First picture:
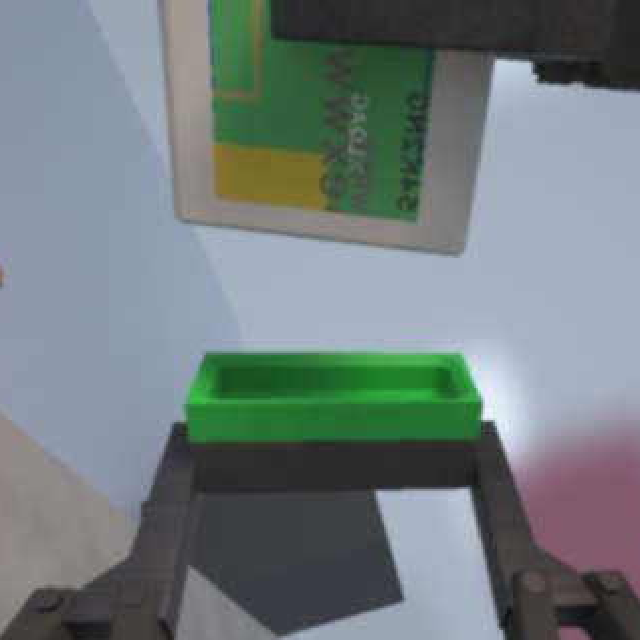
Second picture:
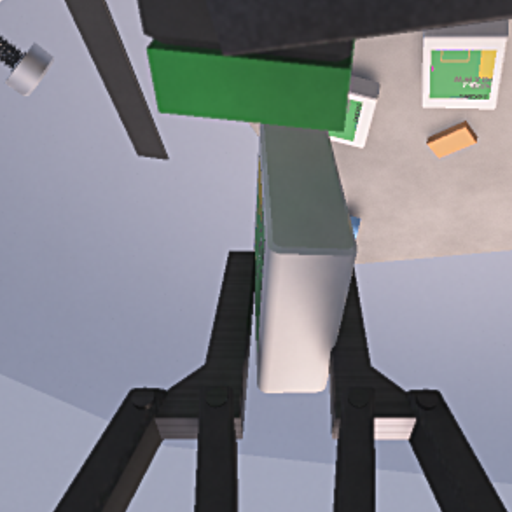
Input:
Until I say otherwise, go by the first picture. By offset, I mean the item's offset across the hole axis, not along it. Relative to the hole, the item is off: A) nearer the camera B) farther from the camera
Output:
A
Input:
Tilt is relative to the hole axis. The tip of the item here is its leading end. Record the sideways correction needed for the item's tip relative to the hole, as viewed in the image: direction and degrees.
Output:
Right, 4°
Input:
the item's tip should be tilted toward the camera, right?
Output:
no
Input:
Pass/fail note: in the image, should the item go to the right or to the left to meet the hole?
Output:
To the right
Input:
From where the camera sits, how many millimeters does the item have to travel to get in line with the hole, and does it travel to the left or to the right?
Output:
1.6 mm, to the right
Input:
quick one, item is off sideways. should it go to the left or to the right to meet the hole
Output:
to the right
